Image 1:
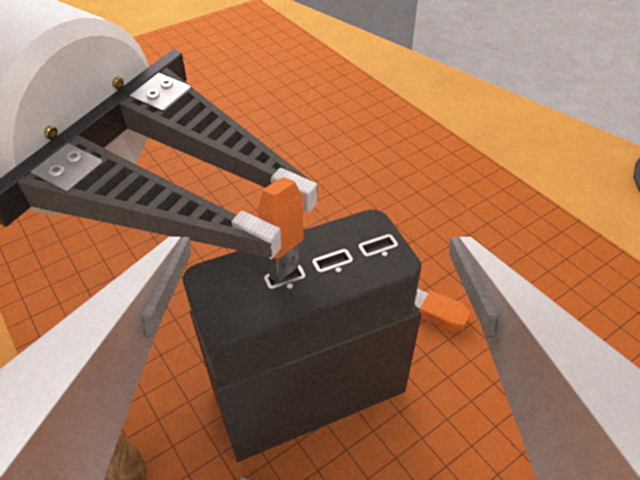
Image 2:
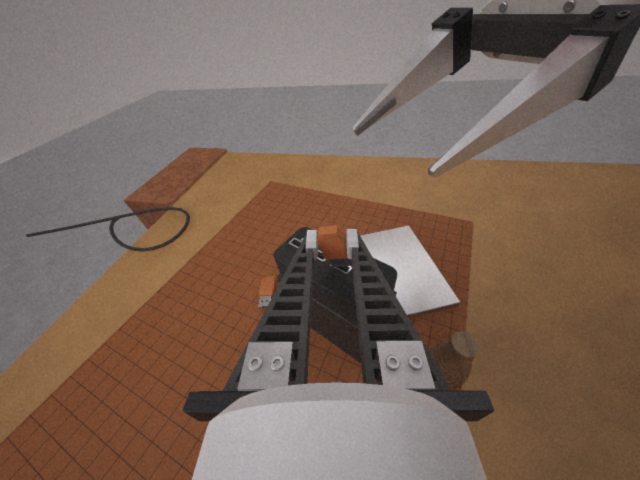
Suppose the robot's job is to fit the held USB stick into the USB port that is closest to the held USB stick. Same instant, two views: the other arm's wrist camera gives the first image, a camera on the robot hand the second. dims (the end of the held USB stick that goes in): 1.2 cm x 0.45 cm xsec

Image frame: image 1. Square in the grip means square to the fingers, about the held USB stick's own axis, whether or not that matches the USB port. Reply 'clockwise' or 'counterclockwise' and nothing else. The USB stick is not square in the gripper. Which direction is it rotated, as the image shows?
clockwise
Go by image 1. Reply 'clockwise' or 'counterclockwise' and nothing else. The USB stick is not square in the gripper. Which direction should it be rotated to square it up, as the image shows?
counterclockwise
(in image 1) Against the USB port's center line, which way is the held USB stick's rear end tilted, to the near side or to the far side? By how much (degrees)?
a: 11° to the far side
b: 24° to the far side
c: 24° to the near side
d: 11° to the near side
a
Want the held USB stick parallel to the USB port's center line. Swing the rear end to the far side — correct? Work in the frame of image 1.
No
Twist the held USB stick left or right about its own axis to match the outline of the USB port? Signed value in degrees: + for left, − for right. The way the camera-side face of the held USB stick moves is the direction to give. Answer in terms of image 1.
+30
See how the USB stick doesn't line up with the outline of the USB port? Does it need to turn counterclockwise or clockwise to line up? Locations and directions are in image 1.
clockwise
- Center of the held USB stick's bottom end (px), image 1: (284, 272)
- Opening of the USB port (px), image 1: (284, 276)
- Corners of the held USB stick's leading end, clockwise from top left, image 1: (268, 278), (289, 261), (299, 266), (278, 283)
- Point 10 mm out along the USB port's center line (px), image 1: (283, 258)
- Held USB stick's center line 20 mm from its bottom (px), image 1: (281, 226)
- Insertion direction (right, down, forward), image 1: [0.01, 0.68, 0.73]
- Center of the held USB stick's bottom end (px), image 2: (340, 263)
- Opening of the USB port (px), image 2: (340, 266)
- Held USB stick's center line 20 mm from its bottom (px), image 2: (334, 246)
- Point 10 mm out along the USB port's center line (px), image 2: (340, 256)
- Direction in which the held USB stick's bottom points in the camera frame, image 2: [0.25, 0.59, 0.77]
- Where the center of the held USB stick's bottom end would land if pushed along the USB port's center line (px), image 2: (340, 266)
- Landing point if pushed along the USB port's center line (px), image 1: (284, 276)
